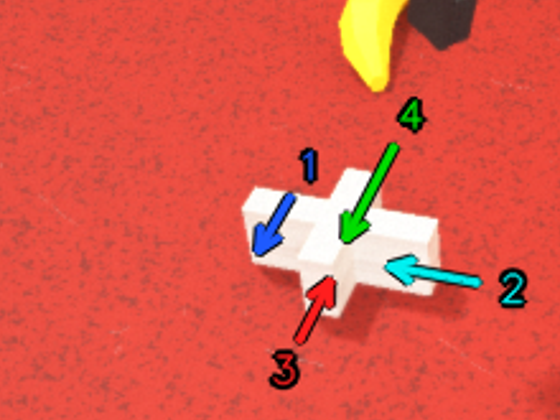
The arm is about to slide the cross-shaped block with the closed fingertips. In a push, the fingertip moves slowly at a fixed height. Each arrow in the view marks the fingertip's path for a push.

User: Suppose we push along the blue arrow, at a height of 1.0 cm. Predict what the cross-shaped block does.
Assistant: It slides, and turns counterclockwise by about 35° (seen from above).
